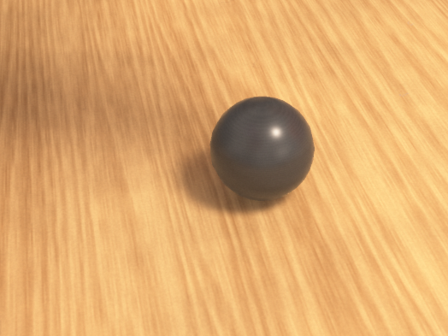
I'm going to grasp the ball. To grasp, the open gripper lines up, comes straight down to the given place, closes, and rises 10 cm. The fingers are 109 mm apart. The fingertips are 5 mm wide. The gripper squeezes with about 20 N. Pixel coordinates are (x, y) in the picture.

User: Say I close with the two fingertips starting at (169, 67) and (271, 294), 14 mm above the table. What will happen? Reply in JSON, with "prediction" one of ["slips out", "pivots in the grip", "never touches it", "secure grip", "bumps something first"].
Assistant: {"prediction": "slips out"}
